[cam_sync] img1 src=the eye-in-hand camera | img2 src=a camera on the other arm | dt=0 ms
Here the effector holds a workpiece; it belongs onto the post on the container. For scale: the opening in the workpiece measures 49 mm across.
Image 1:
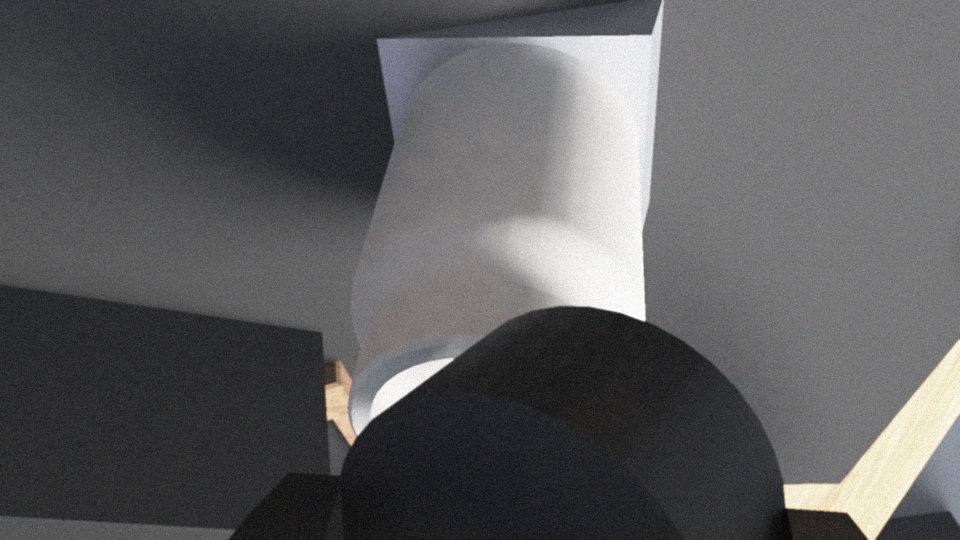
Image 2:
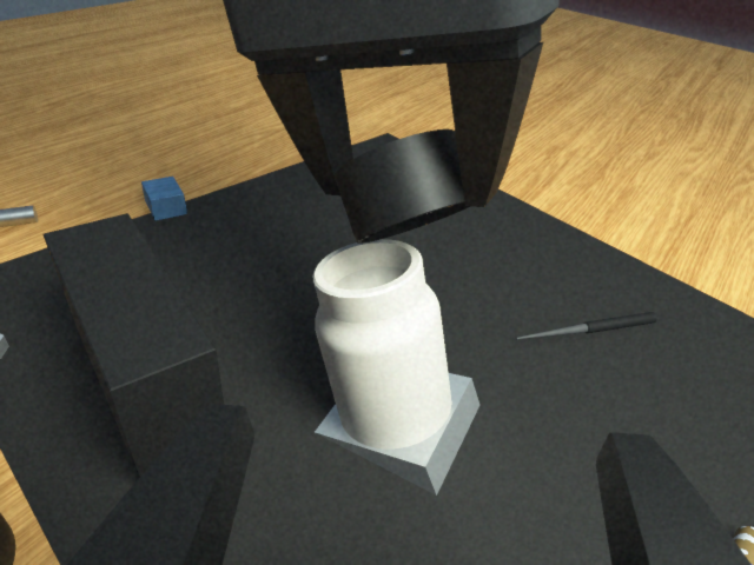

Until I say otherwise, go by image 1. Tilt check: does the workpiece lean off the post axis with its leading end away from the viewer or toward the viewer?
away

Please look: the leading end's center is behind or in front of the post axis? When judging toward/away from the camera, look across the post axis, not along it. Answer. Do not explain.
in front

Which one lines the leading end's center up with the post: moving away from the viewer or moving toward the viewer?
away

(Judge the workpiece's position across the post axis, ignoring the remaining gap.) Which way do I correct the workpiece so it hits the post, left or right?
left

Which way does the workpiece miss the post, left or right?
right

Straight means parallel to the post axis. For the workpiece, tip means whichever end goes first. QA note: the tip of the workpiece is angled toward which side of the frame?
Right

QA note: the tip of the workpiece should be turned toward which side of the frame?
Left
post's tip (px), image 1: [481, 431]
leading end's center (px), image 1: [602, 473]
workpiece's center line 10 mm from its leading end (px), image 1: [572, 509]
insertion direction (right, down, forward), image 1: [0.10, -0.69, 0.72]
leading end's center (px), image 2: [417, 222]
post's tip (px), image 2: [366, 264]
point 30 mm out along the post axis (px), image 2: [353, 200]
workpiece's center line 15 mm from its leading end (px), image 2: [405, 188]
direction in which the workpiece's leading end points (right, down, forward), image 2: [0.32, 0.95, 0.00]
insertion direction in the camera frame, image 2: [0.16, 0.84, 0.52]
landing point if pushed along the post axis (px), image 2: [422, 255]
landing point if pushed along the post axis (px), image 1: [602, 390]

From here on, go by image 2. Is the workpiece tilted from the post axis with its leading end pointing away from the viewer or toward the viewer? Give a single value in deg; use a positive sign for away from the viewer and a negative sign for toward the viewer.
-31

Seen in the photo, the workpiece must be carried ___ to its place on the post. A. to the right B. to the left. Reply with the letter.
B
